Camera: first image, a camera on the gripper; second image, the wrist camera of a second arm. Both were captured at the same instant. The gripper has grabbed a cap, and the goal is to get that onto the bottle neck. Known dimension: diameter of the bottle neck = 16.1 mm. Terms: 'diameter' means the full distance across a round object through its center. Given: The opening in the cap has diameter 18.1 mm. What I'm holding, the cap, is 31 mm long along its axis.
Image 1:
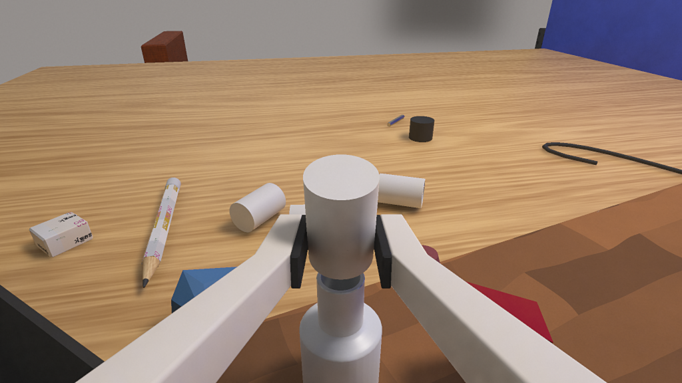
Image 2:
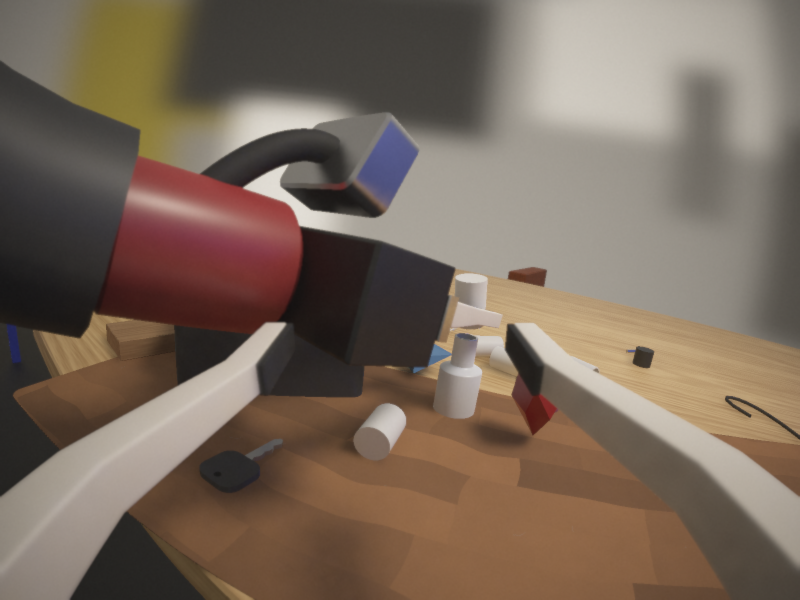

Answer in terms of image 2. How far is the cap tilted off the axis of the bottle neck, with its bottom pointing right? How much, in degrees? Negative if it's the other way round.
5

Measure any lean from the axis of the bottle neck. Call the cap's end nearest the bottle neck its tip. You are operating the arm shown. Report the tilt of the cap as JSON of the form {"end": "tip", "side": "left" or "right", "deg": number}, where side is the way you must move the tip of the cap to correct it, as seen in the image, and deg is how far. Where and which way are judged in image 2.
{"end": "tip", "side": "left", "deg": 5}

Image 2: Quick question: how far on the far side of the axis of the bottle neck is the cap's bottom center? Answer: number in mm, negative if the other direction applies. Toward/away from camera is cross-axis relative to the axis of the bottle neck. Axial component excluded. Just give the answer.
0.0

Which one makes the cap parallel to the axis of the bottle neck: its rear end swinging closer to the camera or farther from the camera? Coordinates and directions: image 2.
Farther

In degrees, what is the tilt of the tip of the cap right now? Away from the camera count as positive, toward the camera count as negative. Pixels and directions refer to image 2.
+9°
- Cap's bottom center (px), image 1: (340, 254)
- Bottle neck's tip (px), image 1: (340, 276)
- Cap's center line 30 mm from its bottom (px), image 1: (341, 179)
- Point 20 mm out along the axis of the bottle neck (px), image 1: (340, 226)
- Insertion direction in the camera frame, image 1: [0.00, 0.88, 0.48]
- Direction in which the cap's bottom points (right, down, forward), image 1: [0.00, 0.78, 0.63]
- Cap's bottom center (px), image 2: (468, 323)
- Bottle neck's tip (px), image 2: (466, 336)
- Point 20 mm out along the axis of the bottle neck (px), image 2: (471, 307)
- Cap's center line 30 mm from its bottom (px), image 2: (471, 280)
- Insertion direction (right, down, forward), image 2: [-0.12, 0.97, 0.21]
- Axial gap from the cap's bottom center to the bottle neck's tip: 9.2 mm
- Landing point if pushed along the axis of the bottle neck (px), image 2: (466, 336)
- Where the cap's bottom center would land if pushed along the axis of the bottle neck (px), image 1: (340, 276)

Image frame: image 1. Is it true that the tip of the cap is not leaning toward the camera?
Yes

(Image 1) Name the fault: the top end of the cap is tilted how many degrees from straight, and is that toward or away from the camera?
10 degrees toward the camera
